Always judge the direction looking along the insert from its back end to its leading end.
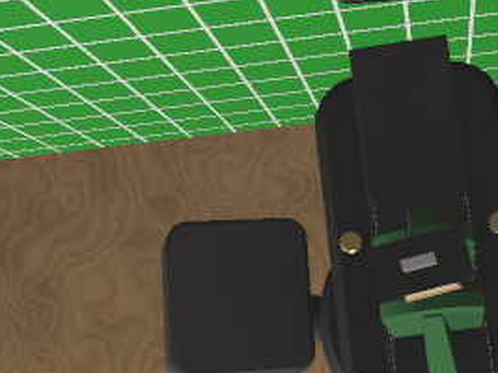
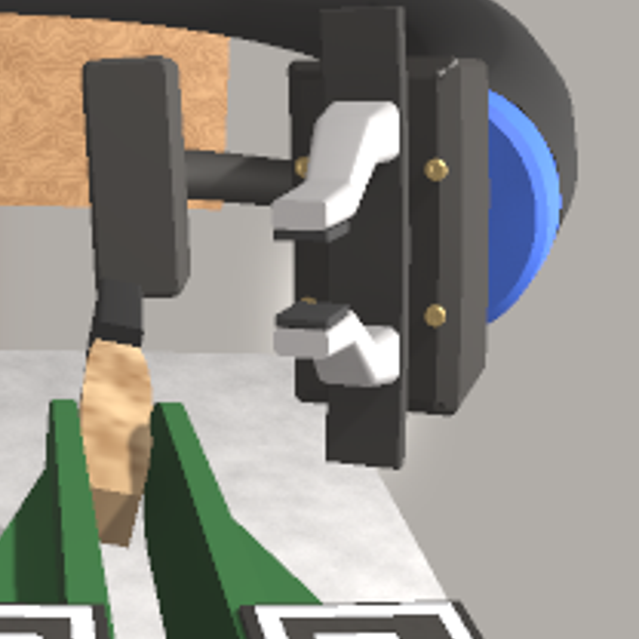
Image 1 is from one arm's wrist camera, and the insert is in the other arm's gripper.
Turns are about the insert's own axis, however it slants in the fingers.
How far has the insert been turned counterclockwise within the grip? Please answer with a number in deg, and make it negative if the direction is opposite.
-7
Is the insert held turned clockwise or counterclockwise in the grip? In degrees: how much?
Clockwise, 7 degrees
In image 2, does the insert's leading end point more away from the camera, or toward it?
Away
